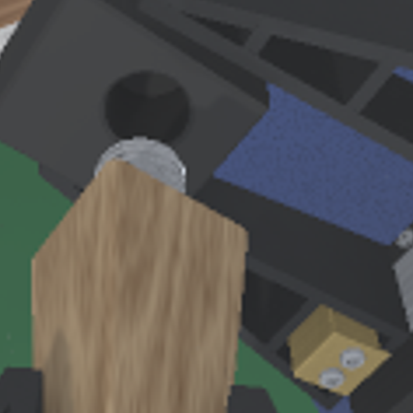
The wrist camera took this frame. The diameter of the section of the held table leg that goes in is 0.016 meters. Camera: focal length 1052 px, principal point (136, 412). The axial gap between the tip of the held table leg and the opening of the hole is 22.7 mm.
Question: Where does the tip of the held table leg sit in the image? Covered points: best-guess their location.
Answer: (140, 174)

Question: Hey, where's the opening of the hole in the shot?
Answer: (147, 113)

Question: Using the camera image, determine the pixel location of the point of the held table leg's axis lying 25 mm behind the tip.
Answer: (136, 270)

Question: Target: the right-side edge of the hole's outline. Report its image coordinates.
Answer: (189, 117)

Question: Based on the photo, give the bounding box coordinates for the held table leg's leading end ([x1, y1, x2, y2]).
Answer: [98, 139, 182, 208]

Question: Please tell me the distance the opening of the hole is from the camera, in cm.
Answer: 20.7 cm

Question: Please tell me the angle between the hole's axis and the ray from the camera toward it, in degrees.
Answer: 32

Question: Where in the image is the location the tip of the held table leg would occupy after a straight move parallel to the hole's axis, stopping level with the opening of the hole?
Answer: (145, 103)

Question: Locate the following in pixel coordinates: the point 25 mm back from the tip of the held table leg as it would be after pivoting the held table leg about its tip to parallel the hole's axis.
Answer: (133, 268)

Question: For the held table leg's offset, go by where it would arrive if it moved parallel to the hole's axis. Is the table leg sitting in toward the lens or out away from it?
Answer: in

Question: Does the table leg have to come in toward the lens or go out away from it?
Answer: out
